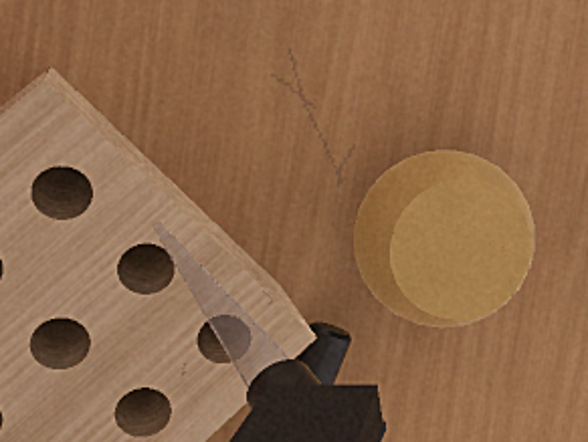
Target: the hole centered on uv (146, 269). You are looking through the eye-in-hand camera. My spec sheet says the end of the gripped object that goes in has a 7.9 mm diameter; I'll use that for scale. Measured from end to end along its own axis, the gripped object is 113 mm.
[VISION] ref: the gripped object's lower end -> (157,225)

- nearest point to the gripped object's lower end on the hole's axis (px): (147,274)
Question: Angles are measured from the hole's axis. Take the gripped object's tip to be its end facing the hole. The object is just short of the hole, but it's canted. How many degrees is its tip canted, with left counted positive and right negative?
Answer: +16°
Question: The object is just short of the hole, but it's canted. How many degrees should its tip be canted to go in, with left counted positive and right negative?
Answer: -16°
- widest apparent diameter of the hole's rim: 58 px
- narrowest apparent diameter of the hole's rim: 51 px
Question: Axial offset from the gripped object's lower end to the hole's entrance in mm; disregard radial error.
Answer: Unclear when looking along the axis: roughly 0 to 22 mm. A side view would settle it.
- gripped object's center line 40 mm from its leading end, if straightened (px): (171,270)
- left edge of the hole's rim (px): (117,271)
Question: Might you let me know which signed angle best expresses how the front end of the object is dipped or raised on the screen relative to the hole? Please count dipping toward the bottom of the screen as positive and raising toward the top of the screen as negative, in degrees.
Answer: -24°
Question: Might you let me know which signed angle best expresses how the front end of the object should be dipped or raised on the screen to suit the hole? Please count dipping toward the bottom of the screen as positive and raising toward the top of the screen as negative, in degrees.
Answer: +24°
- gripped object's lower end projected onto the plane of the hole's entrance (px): (155,221)
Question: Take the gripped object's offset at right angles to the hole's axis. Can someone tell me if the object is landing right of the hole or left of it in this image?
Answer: It's landing right of it.
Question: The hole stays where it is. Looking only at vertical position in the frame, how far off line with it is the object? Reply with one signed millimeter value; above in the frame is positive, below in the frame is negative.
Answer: +8.6 mm
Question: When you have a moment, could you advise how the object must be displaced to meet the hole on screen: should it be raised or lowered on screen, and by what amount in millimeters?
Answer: Lowered, 8.6 mm
